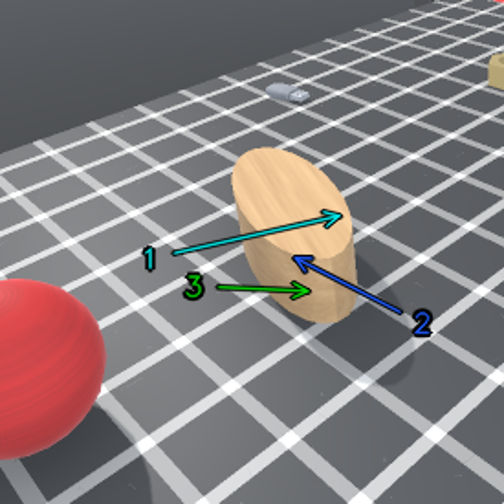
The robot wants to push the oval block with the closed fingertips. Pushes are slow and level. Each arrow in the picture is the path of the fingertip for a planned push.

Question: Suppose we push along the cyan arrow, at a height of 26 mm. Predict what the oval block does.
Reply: It slides, and turns counterclockwise by about 45° (seen from above).
